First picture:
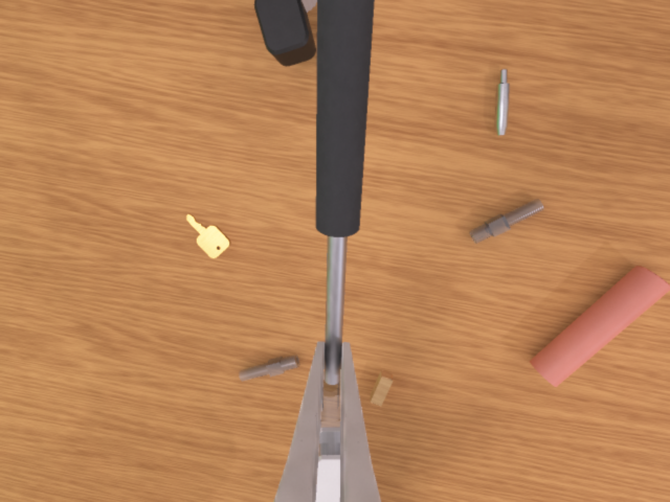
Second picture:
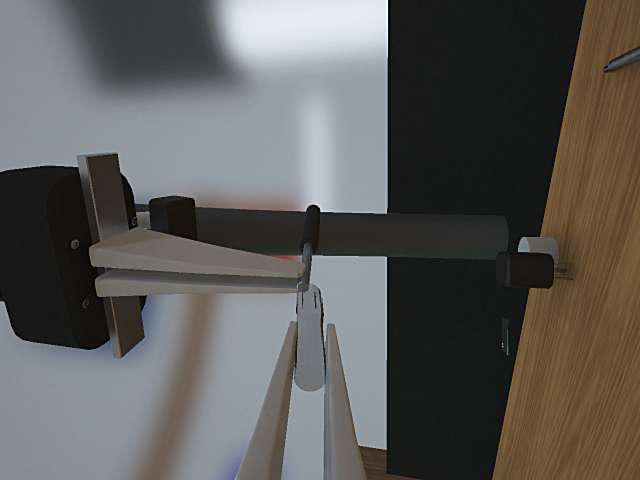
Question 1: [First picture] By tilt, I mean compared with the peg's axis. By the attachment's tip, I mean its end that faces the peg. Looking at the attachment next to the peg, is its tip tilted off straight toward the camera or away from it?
Its tip is tilted off toward the camera.
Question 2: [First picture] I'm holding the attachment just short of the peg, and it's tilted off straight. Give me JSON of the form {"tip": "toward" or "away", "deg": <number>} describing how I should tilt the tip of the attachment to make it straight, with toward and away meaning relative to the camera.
{"tip": "away", "deg": 3}
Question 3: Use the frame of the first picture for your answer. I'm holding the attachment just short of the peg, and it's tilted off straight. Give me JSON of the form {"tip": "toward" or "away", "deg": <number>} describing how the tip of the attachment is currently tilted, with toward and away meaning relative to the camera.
{"tip": "toward", "deg": 3}
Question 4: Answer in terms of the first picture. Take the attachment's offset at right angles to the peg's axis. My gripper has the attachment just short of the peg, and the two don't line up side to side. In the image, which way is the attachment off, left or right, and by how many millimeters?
Left, 0.7 mm
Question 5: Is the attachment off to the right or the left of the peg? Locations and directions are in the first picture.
It's off to the left.
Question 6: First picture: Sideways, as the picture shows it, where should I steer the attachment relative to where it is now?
Further right
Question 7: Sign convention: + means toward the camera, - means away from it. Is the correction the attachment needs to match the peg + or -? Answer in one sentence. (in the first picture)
The correction is +.
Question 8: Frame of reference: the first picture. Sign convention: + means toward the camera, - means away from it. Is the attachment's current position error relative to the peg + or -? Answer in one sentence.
The error is -.
